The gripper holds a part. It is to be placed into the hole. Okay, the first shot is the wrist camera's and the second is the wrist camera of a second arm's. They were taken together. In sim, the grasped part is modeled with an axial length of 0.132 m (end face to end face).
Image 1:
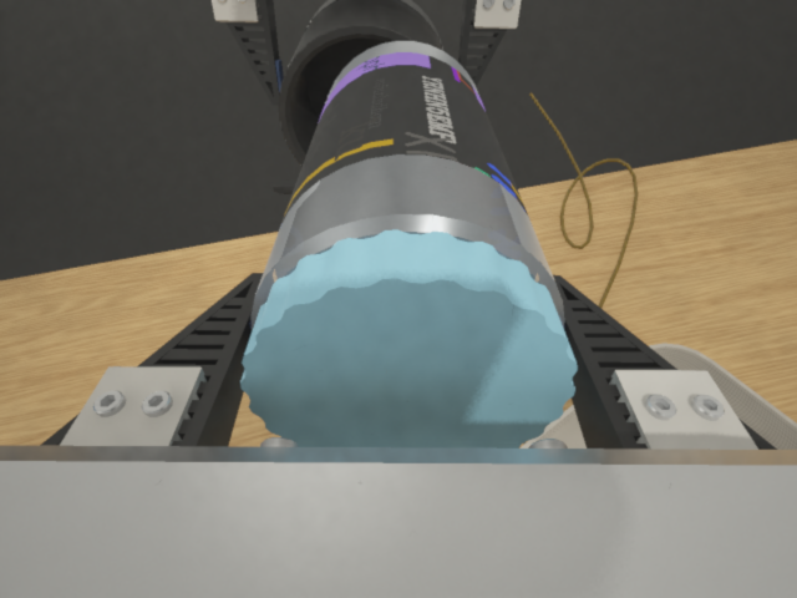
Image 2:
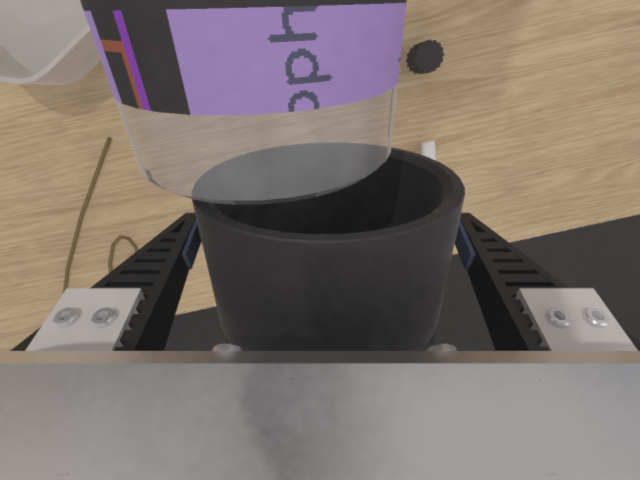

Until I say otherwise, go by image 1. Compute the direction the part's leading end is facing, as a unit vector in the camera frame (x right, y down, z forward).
[0.00, -0.69, 0.73]
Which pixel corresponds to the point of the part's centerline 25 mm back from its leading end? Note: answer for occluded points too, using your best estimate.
(403, 155)
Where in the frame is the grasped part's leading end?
(403, 129)
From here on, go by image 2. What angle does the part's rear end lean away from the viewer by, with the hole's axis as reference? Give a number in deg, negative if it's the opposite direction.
-5
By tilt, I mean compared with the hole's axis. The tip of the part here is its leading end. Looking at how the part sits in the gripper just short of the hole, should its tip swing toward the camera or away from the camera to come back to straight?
Its tip should swing 5° toward the camera.
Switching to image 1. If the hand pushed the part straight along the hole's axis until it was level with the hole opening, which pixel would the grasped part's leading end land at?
(403, 119)
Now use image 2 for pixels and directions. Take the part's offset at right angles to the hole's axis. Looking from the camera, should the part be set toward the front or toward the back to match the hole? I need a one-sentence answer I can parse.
It should be set toward the back.
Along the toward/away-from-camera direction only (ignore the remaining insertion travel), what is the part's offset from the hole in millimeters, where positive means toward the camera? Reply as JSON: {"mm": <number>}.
{"mm": 1.7}
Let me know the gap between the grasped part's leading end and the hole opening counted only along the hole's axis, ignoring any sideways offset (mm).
8.7 mm
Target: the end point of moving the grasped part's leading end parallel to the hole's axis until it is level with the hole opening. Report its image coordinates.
(272, 179)
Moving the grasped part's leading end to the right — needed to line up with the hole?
yes
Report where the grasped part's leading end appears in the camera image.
(269, 149)
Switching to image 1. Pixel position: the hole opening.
(367, 125)
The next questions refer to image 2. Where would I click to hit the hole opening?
(326, 175)
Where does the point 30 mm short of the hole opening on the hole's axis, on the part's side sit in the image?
(325, 60)
